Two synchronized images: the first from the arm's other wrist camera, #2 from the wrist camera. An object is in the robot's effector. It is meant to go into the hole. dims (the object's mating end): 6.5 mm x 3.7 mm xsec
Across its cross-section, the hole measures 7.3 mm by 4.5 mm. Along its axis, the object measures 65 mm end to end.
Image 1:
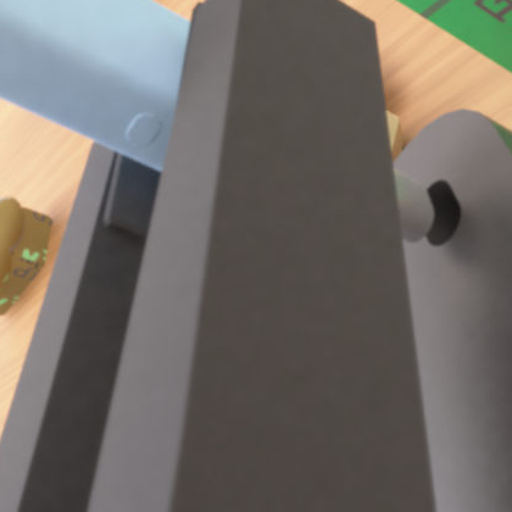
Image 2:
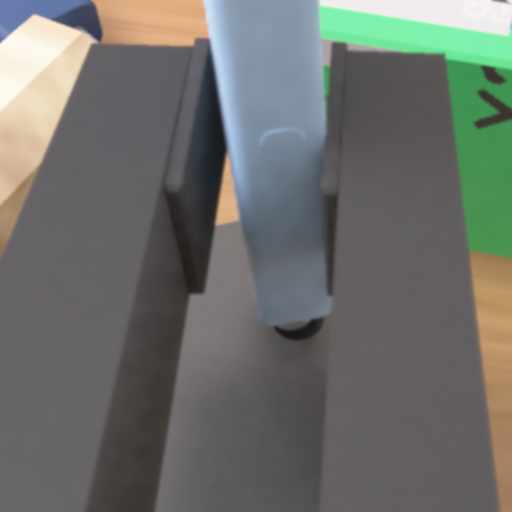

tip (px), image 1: [416, 213]
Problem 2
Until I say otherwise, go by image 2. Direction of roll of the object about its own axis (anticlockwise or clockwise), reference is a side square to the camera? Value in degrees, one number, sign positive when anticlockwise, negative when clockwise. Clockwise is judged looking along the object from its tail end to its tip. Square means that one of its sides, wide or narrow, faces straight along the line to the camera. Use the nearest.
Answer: +5
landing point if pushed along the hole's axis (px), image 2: [290, 315]
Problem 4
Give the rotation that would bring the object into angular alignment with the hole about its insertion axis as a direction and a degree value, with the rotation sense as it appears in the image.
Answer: anticlockwise 3 deg
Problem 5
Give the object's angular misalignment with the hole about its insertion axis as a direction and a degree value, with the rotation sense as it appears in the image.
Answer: clockwise 3 deg
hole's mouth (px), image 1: [438, 212]
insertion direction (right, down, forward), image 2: [-0.07, 0.61, 0.79]
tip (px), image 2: [288, 300]
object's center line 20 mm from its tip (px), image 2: [270, 128]
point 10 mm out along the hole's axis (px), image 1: [347, 168]
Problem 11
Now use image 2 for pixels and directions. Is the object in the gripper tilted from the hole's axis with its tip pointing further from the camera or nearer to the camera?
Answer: nearer
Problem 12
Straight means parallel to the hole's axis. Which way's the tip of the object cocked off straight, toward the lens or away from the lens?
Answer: Toward
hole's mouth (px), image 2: [294, 306]
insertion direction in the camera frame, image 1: [0.77, 0.36, 0.52]
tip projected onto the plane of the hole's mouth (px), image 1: [437, 223]
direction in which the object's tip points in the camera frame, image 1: [0.78, 0.38, 0.49]
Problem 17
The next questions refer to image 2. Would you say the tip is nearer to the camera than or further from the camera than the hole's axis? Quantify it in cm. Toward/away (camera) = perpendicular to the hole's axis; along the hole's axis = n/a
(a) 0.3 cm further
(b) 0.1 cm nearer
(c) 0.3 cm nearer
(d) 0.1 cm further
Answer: b
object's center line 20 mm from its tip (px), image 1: [212, 110]
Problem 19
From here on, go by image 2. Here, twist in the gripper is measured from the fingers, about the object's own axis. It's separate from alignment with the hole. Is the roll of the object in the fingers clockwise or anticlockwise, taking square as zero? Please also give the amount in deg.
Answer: 14 deg anticlockwise
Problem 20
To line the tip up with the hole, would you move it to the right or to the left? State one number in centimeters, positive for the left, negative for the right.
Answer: 0.0
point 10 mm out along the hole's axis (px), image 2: [287, 235]
